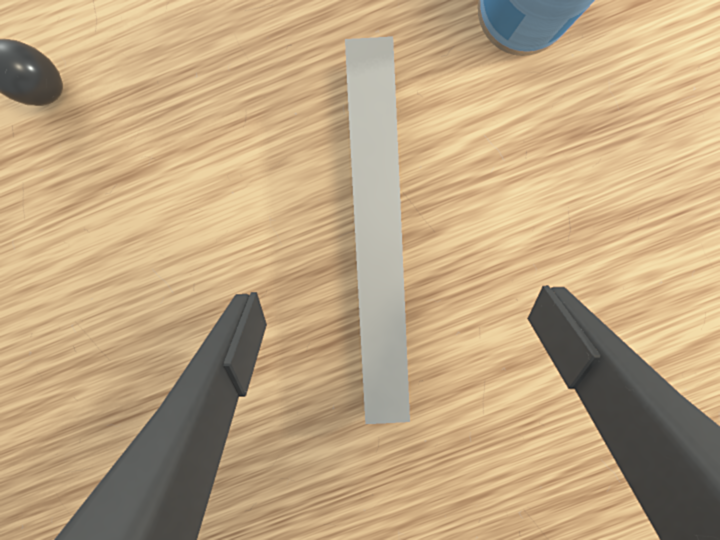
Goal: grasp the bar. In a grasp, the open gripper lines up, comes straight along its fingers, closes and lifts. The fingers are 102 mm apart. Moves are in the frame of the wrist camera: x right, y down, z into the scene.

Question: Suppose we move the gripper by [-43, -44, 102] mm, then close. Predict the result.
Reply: A finger hits the bar on the way in.
